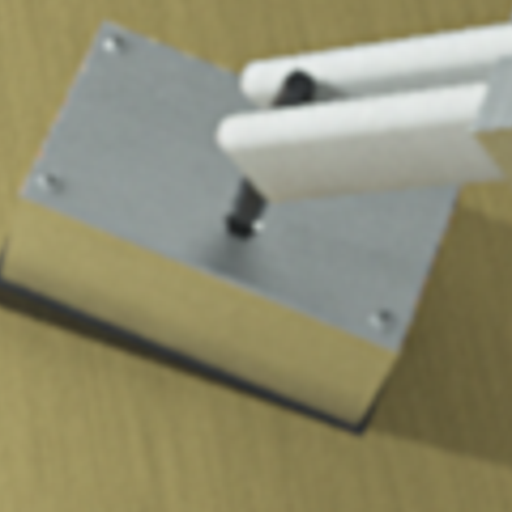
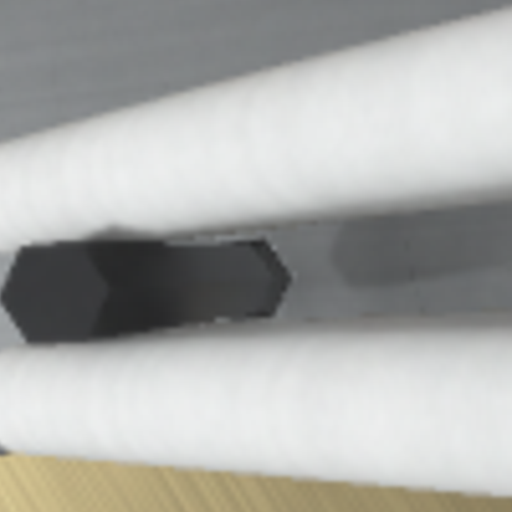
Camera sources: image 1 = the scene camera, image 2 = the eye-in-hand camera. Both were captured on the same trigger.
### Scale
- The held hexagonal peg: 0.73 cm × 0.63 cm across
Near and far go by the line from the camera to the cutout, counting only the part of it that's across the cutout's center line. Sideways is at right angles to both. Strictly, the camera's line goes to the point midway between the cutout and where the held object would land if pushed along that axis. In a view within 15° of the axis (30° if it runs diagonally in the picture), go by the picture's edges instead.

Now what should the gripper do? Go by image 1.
It's lined up and straight, so push it straight in.
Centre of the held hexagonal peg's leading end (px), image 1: (246, 211)
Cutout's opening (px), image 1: (242, 223)
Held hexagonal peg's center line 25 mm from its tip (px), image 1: (269, 154)
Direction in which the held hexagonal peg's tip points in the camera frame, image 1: [-0.09, 0.47, 0.88]
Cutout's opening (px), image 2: (248, 280)
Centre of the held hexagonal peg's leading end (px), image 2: (234, 281)
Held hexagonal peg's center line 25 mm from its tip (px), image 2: (168, 285)
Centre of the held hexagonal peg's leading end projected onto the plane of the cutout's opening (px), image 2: (246, 280)
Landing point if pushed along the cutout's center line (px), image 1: (241, 223)
